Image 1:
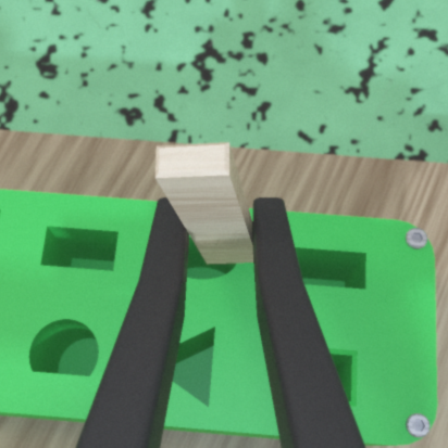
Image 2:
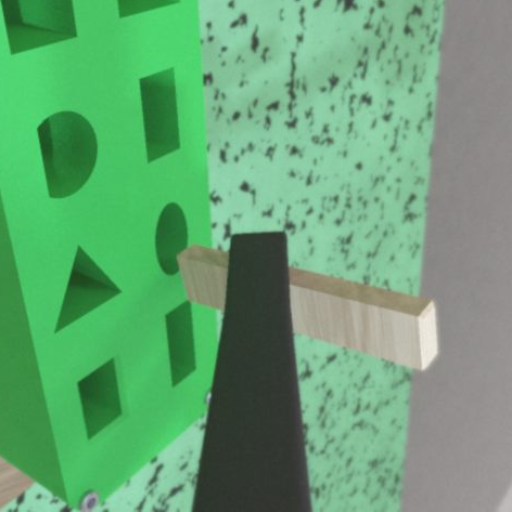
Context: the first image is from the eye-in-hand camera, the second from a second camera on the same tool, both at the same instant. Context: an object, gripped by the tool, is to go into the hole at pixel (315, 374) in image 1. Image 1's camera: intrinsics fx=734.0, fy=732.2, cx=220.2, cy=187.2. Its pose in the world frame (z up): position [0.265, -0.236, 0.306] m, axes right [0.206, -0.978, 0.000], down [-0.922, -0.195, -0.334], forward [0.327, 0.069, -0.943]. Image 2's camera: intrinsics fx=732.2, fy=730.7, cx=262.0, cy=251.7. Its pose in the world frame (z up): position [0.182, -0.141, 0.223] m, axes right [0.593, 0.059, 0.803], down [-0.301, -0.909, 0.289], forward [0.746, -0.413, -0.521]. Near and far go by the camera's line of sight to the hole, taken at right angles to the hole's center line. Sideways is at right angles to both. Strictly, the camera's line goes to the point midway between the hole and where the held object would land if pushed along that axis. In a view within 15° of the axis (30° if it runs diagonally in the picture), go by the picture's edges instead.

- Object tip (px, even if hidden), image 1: (232, 252)
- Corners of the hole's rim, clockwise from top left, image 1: (280, 348), (352, 354), (352, 401), (278, 394)
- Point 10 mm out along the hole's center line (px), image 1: (320, 371)
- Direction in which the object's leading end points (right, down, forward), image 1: [0.13, 0.34, 0.93]
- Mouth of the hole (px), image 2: (104, 400)
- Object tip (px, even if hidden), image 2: (188, 271)
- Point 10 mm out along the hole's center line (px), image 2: (131, 416)
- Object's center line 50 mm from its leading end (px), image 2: (347, 314)
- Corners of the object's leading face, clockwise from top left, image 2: (177, 256), (189, 247), (199, 286), (187, 296)
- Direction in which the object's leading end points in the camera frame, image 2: [-0.79, -0.18, 0.59]
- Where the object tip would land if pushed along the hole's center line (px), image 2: (178, 267)
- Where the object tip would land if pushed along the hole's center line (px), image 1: (232, 255)
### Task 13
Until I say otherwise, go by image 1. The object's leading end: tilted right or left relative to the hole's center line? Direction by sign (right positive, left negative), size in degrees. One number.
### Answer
7
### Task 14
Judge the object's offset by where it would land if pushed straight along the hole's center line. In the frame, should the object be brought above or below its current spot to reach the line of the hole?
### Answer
Below
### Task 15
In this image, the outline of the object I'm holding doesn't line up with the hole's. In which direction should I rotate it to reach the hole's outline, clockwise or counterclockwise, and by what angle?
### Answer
Clockwise, 5°.
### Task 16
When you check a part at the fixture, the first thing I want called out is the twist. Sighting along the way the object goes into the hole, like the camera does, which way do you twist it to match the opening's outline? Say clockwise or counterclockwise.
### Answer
clockwise
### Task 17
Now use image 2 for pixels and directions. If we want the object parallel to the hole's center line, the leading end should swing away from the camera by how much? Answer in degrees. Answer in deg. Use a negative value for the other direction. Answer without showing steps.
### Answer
-6
